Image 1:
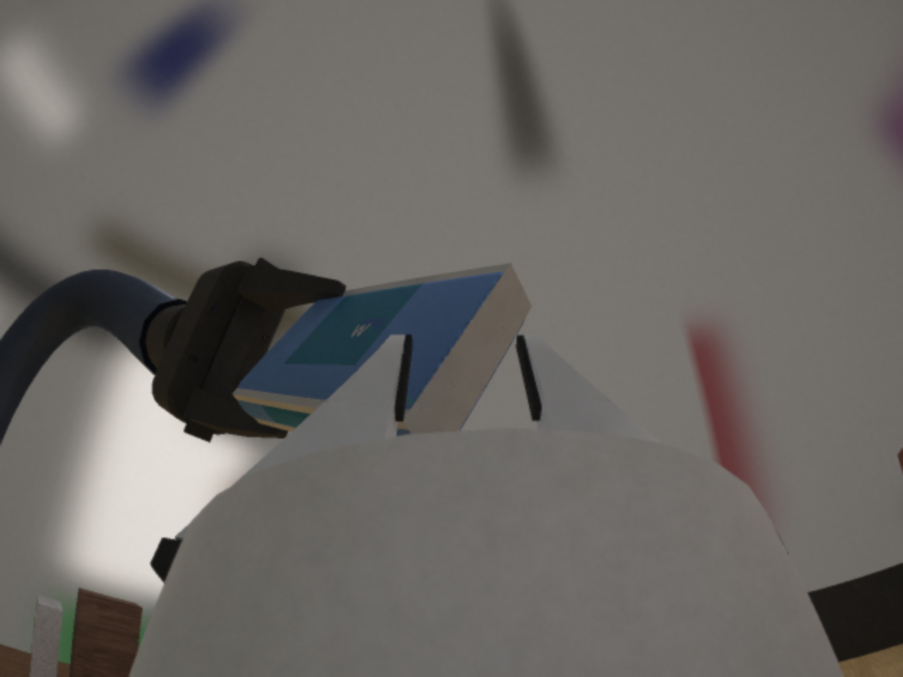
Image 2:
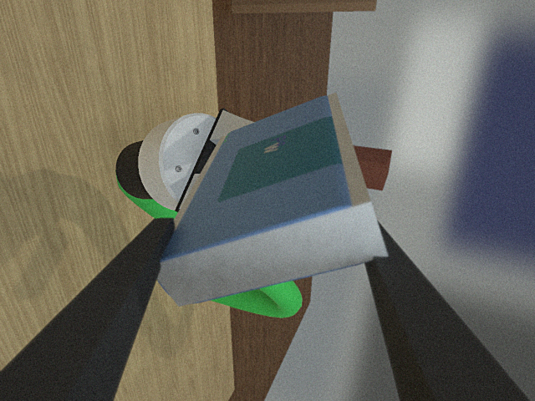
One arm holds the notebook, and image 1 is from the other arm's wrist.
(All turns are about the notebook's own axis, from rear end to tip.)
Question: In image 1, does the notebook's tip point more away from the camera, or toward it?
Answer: toward
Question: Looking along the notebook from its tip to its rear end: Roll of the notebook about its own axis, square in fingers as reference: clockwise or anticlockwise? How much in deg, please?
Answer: 22° clockwise
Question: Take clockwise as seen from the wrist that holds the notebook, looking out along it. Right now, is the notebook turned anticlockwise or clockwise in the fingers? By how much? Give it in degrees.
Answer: 22° anticlockwise
